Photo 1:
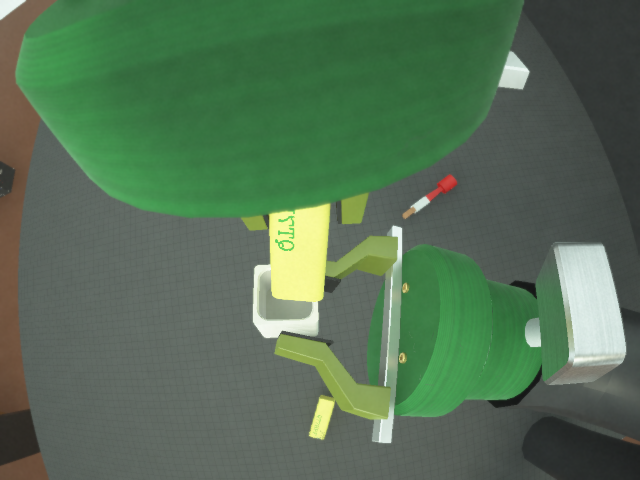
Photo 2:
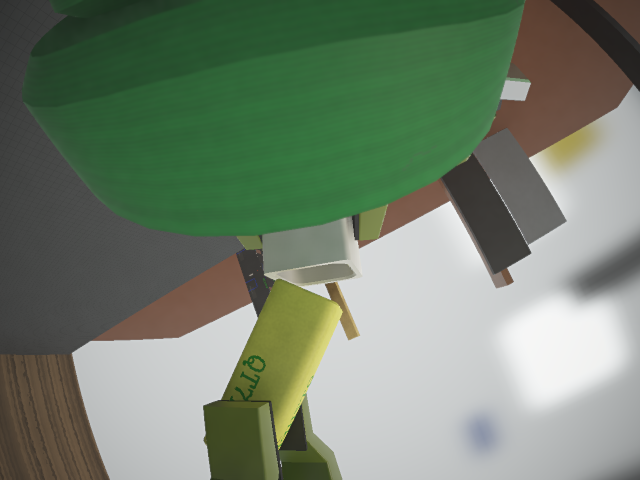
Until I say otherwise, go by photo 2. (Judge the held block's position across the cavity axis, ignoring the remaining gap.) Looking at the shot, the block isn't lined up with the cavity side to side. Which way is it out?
Left

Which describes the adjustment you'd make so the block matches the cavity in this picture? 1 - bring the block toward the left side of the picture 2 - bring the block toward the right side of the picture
2

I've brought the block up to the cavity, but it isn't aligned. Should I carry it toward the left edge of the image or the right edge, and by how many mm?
The right edge, 2 mm

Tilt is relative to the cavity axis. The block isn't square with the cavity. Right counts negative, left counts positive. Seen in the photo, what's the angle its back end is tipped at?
30°

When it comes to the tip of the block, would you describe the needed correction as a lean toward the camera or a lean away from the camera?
Away

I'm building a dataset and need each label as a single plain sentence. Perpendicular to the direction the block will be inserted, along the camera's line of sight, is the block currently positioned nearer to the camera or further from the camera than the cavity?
It is positioned nearer to the camera.

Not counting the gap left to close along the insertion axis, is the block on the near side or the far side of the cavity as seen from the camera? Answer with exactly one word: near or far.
near
